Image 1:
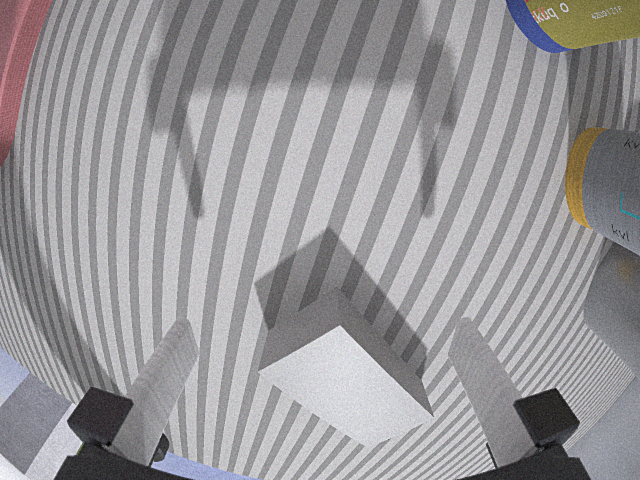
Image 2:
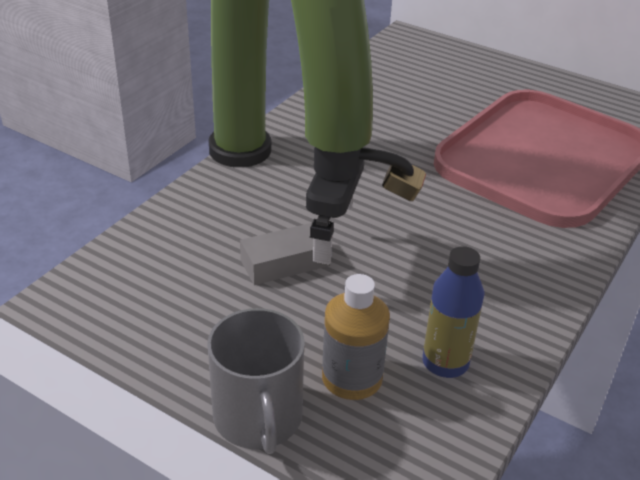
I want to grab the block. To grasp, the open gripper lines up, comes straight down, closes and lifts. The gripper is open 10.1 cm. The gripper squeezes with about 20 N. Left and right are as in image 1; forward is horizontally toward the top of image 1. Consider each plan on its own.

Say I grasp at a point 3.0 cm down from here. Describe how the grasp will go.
A finger catches its edge, and pushes it aside.

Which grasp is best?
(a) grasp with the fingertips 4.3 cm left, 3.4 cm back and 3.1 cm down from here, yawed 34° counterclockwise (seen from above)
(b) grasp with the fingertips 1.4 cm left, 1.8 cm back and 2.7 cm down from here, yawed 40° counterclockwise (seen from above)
(b)

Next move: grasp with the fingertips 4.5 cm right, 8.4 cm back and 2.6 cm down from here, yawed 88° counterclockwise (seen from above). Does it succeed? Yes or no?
No

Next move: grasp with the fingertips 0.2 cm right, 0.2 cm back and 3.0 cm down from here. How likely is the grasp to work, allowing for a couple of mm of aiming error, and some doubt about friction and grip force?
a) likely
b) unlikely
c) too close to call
b

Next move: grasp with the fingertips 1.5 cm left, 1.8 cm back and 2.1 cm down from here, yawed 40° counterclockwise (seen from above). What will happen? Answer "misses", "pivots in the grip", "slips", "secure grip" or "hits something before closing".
secure grip

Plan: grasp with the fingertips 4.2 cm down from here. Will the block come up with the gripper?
No.

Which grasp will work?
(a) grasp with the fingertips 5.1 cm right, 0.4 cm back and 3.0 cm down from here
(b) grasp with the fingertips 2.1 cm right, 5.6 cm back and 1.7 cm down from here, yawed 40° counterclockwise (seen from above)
(b)
